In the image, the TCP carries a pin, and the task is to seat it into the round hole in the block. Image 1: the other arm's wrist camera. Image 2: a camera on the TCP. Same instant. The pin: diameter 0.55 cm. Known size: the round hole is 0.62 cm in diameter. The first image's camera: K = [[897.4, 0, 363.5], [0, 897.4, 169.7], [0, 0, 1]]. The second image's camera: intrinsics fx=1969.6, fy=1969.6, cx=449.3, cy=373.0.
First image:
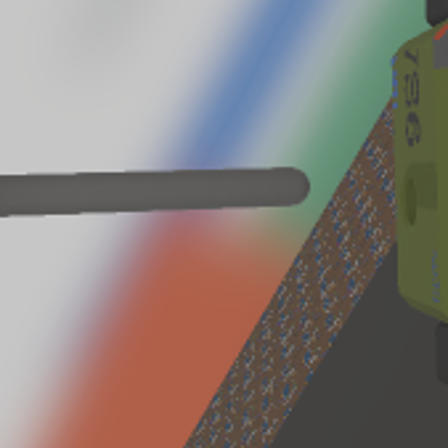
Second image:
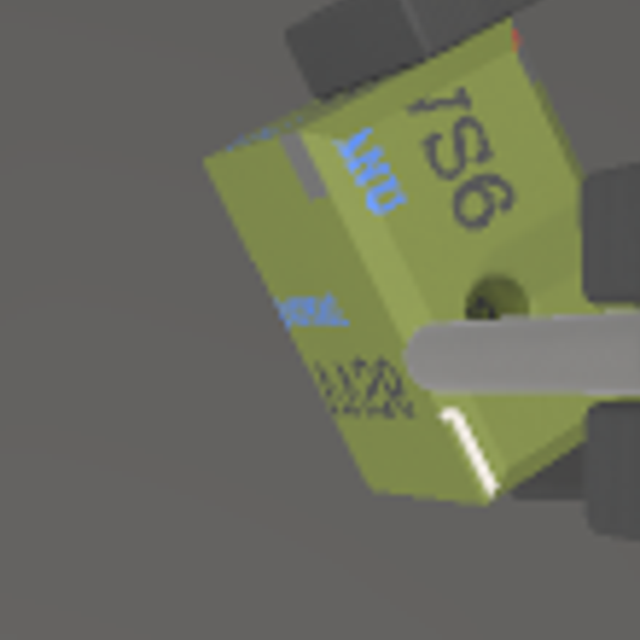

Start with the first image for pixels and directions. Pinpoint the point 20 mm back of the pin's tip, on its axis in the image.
(163, 190)

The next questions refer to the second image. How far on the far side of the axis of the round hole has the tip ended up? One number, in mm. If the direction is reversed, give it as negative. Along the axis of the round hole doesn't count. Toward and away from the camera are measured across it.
-13

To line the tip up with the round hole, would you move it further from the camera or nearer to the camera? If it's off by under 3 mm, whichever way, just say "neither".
Further

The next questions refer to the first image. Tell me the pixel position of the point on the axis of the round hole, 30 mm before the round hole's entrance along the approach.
(171, 210)

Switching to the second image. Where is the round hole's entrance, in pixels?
(501, 310)

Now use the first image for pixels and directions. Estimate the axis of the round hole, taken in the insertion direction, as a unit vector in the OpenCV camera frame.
[0.97, -0.03, 0.23]

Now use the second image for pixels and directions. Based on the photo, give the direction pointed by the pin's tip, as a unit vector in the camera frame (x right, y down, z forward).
[-0.44, 0.00, 0.90]

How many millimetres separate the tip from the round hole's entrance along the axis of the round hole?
11 mm

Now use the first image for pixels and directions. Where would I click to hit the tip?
(309, 186)

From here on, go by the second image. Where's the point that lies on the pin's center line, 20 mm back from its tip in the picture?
(546, 354)

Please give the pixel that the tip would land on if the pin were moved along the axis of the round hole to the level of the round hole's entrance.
(370, 358)

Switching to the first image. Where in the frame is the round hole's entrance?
(408, 201)

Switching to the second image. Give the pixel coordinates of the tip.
(424, 357)

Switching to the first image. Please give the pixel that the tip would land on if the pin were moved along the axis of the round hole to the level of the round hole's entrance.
(382, 183)
